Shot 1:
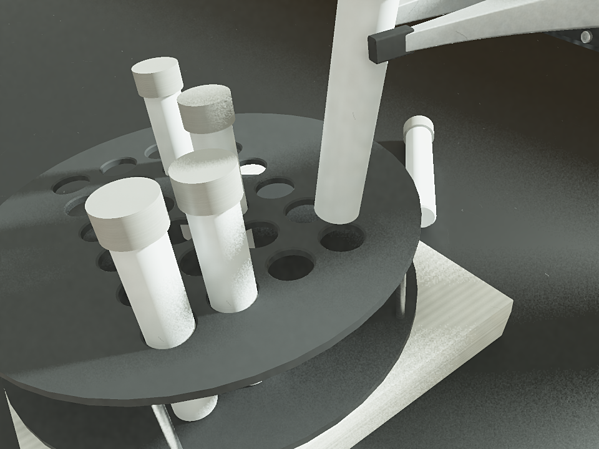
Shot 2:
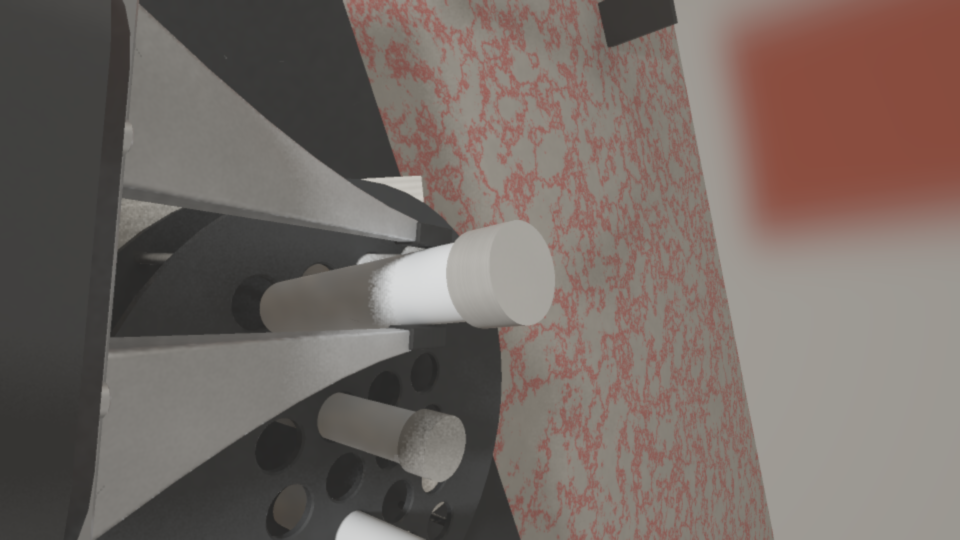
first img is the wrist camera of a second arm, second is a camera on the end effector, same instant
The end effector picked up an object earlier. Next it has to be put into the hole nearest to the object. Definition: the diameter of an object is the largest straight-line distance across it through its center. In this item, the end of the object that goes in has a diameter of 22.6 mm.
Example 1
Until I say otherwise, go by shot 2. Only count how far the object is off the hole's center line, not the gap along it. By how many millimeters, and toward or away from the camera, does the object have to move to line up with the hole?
1.9 mm toward the camera.
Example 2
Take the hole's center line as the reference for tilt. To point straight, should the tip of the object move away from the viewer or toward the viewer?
toward
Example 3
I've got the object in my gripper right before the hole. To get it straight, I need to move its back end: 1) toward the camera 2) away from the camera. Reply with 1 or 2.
2
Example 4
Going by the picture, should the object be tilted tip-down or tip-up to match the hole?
tip-up
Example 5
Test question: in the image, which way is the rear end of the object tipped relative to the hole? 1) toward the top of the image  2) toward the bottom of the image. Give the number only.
1
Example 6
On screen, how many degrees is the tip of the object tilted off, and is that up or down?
8°, down
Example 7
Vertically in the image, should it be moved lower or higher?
Higher
